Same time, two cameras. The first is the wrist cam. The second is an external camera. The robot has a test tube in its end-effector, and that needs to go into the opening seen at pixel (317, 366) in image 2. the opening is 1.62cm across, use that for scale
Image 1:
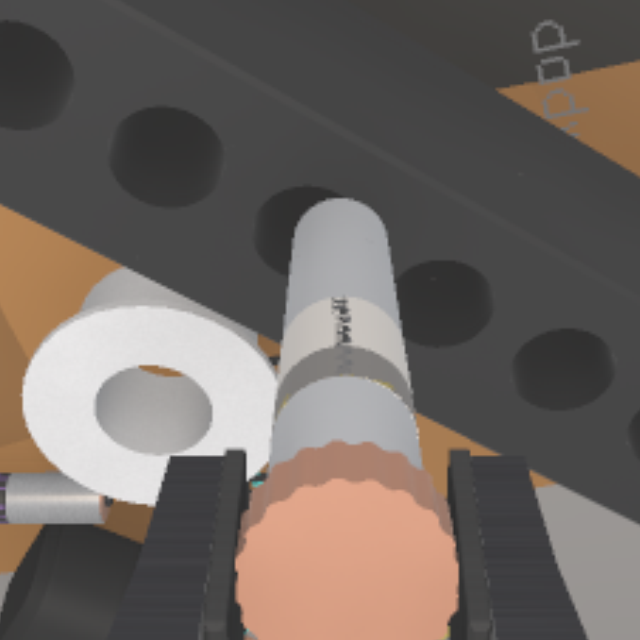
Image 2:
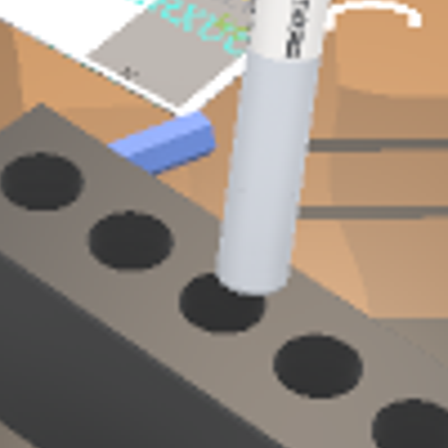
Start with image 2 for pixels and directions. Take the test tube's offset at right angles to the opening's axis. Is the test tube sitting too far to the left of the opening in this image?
Yes
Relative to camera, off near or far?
Far
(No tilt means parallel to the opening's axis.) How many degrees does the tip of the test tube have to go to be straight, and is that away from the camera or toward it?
18°, away from the camera
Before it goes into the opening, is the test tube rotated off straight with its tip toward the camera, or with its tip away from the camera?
It's rotated with its tip toward the camera.
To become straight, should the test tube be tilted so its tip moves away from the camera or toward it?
It should be tilted so its tip moves away from the camera.
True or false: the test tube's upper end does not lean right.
false
